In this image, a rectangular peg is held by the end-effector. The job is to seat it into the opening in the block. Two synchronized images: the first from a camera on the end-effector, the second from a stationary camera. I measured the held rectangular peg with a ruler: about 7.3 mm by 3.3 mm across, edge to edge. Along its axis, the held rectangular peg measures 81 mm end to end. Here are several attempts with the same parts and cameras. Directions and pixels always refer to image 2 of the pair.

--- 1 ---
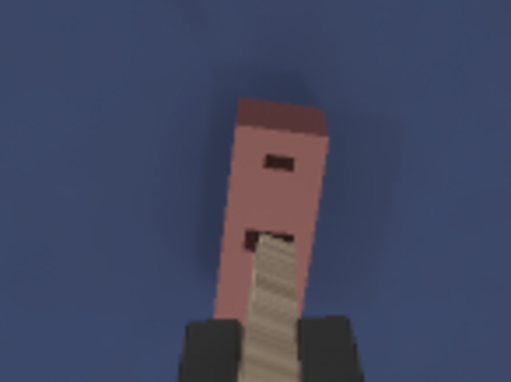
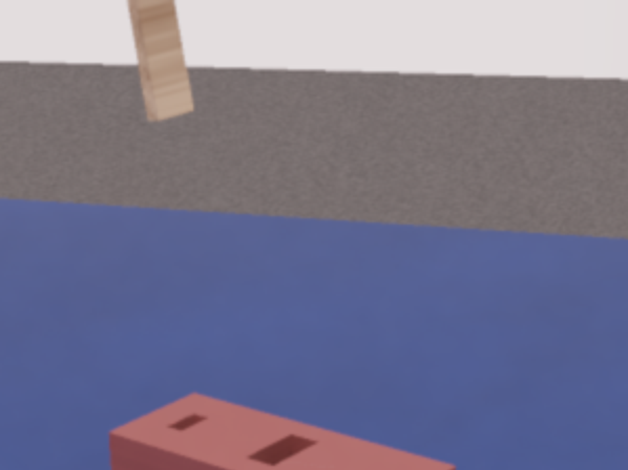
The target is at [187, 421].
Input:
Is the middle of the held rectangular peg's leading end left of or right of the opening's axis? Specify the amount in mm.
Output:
left, 0.6 mm
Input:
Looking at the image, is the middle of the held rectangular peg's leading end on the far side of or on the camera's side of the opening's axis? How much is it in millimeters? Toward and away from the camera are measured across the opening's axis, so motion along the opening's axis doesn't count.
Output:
camera's side, 1.5 mm
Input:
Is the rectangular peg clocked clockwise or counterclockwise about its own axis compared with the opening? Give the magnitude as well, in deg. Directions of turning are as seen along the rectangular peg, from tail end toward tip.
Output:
clockwise, 13°

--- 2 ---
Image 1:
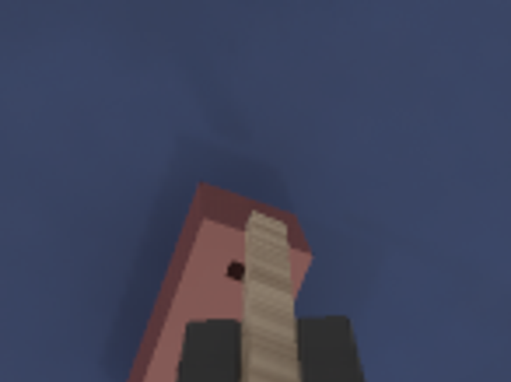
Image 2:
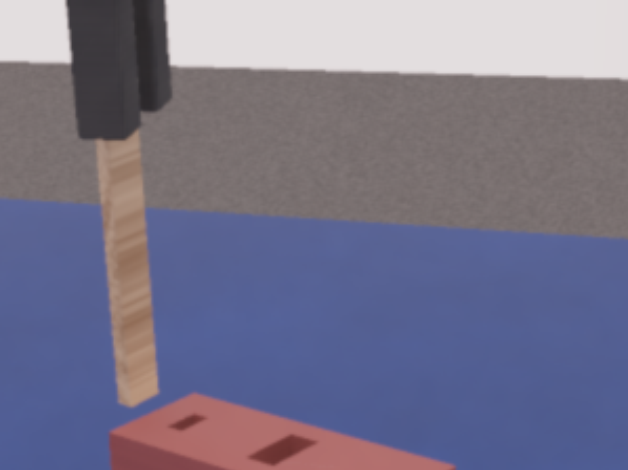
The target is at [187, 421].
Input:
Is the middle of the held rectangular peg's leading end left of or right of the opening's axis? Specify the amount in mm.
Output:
left, 8.8 mm
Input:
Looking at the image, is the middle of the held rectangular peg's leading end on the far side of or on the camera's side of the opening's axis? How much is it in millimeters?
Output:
far side, 7.9 mm
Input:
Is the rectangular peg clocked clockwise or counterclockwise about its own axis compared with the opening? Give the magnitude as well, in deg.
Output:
clockwise, 2°

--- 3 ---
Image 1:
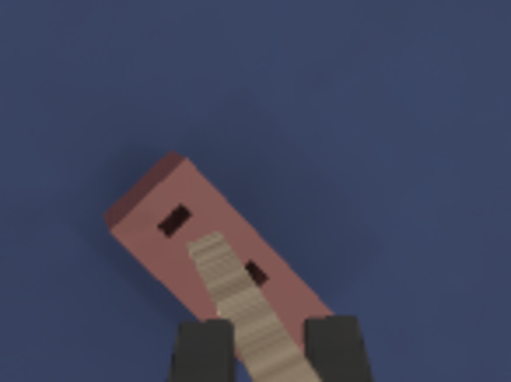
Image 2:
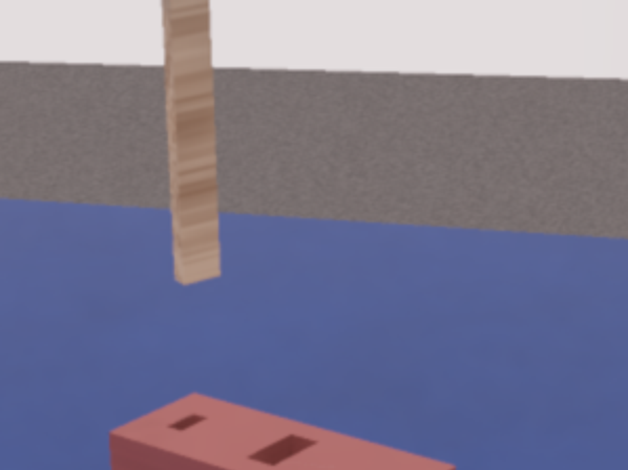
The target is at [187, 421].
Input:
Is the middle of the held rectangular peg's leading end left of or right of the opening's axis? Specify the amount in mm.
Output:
right, 2.9 mm
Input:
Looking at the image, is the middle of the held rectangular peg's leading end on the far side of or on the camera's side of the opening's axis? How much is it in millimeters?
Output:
camera's side, 1.1 mm
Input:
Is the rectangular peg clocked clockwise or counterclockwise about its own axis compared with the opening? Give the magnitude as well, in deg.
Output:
clockwise, 20°

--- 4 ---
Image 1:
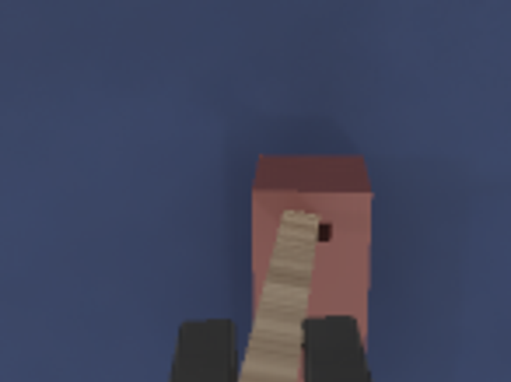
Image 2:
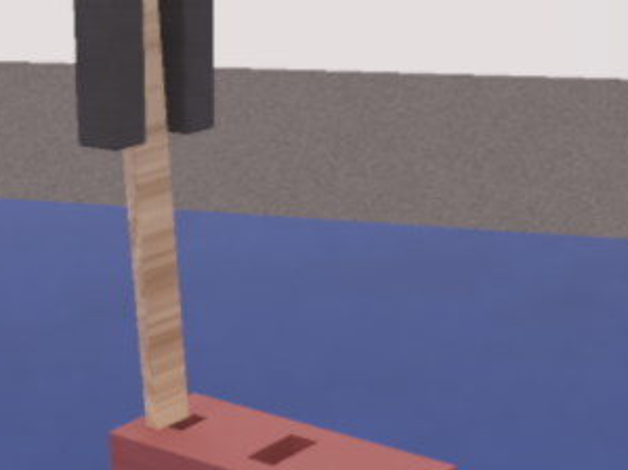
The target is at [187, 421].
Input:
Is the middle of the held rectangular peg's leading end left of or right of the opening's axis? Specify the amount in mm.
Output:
left, 3.6 mm
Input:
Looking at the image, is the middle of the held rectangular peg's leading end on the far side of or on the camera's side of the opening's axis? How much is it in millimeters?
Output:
0.0 mm
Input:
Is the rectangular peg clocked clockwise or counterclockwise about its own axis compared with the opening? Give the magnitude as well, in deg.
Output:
clockwise, 9°
